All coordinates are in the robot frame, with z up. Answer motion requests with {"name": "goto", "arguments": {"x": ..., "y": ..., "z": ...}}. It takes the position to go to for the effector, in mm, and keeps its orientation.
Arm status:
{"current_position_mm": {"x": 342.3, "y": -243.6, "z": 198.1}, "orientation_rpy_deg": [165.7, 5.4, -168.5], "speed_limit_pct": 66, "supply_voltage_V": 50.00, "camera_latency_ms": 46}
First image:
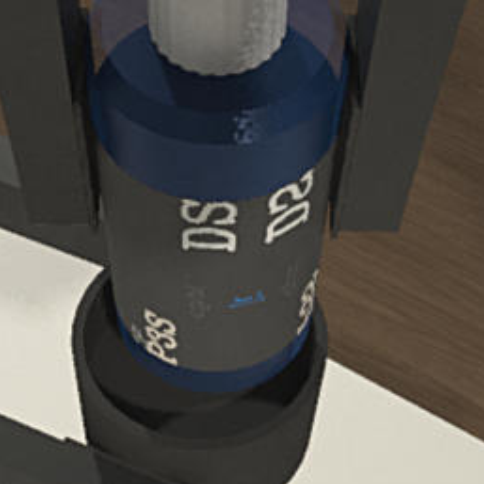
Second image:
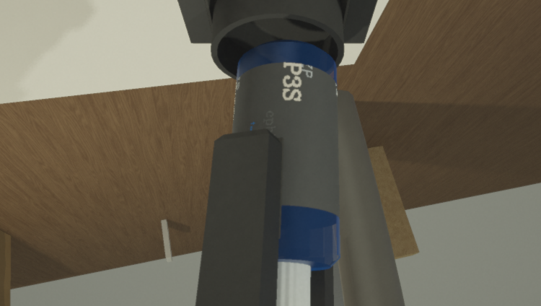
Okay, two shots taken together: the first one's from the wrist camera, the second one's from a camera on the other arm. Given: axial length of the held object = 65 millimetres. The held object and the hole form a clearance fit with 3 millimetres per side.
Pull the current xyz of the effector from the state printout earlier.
{"x": 342.3, "y": -243.6, "z": 198.1}
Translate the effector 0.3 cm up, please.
{"name": "goto", "arguments": {"x": 342.3, "y": -243.6, "z": 201.1}}
